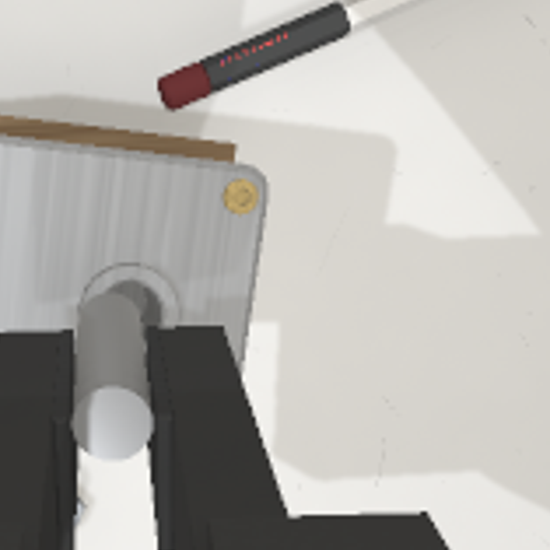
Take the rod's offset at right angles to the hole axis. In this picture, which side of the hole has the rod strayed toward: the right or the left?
It has strayed toward the left.

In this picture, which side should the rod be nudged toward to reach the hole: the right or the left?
It should be nudged toward the right.

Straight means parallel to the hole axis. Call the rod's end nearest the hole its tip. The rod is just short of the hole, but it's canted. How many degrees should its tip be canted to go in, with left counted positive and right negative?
+7°

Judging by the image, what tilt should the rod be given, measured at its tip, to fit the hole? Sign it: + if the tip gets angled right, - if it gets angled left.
-7°

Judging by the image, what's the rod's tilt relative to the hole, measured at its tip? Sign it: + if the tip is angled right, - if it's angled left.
7°

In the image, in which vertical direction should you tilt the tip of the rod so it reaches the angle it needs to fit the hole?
Down

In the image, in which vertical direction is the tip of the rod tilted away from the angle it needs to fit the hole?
Up

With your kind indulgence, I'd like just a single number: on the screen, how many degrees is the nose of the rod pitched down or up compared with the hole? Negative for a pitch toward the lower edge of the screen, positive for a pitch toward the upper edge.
+8°
